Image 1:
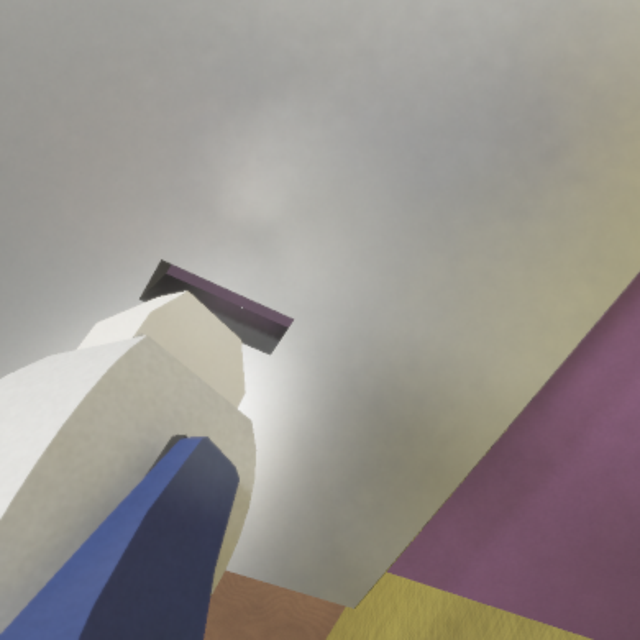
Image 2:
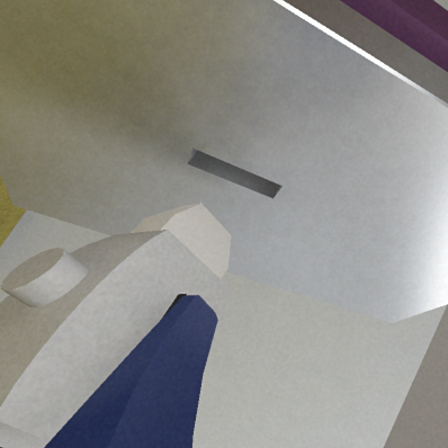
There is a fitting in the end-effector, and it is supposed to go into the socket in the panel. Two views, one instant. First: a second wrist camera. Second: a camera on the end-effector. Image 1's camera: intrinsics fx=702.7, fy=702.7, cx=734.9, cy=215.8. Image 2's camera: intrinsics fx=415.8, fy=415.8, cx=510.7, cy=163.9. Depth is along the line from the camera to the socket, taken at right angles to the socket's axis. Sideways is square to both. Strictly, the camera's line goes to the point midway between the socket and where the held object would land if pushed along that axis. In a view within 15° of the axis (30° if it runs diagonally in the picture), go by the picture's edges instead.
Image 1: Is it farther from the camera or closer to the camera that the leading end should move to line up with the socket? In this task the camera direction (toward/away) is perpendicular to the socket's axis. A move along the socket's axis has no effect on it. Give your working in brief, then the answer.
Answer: Image 1: leading end at (201, 319), socket at (218, 309)
Image 2: leading end at (209, 220), socket at (235, 175)
Let g be the gap along the axis, d the offset away from image 1's camera, and s the offset to the right in image 1
s ≈ -0.8 mm
In image 1 it looks 1.9 mm out along the axis: 0.68 g + 0.73 d = 1.9
In image 2 it looks 10.6 mm out along the axis: 0.91 g - 0.42 d - 0.04 s = 10.6
Solving: g = 9.0 mm, d = -5.7 mm
Final answer: Farther
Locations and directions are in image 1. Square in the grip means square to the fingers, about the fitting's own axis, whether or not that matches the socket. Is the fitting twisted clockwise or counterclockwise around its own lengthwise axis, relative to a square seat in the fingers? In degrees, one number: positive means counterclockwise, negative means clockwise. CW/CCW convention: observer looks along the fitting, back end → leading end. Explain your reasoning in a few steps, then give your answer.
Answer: Across its leading end, its midline runs from (172, 294) to (227, 343)
Square in the fingers, that would run from (179, 293) to (221, 343)
So it's rolled about 10° counterclockwise
Final answer: 10
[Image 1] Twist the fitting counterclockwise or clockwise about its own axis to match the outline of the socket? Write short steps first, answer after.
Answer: Across its leading end, its midline runs from (172, 294) to (227, 343)
Matched to the socket, that would run from (156, 304) to (243, 333)
So it's rolled about 38° clockwise
Final answer: Counterclockwise
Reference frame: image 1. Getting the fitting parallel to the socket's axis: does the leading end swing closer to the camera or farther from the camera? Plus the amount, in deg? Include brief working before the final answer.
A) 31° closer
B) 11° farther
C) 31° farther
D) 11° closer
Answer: If it were straight, the fitting would be seen about 44° from end-on
It's seen about 55° from end-on
Its back end leans 55 - 44 = 11° farther from the camera, so its leading end points closer to the camera
Final answer: B
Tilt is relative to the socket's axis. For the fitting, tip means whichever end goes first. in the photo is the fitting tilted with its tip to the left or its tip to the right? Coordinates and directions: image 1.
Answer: left
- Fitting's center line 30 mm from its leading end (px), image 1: (49, 563)
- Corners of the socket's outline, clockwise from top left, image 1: (161, 259), (294, 319), (270, 355), (138, 299)
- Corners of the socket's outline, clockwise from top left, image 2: (192, 147), (282, 186), (273, 198), (187, 164)
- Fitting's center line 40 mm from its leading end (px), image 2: (27, 436)
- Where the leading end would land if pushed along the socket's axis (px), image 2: (230, 185)
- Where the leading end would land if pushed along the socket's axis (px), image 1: (235, 280)
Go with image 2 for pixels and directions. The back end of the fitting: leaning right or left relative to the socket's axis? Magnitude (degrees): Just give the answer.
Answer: Left, 7°
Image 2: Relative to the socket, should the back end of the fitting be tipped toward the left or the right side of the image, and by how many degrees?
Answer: Toward the right side, 7 degrees
